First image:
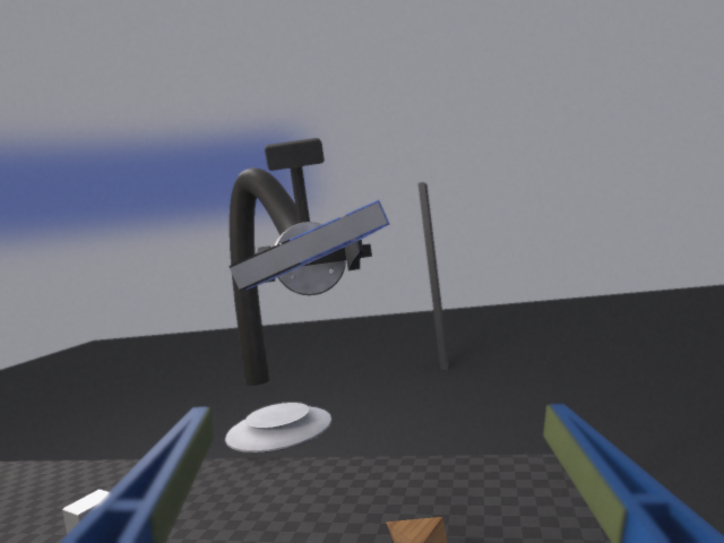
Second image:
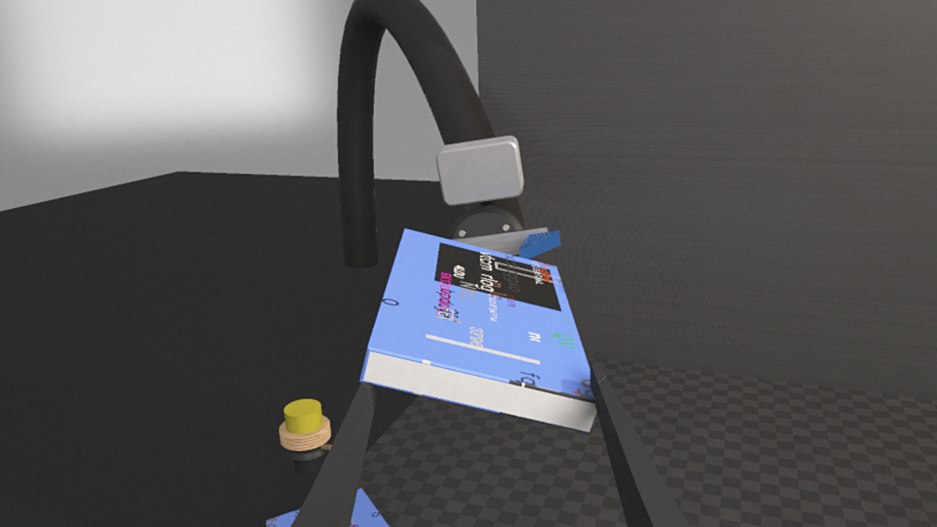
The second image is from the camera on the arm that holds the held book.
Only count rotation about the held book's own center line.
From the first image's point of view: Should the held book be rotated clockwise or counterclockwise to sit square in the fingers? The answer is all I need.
Clockwise
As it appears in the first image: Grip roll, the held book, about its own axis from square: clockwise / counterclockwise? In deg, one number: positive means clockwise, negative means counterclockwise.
-16
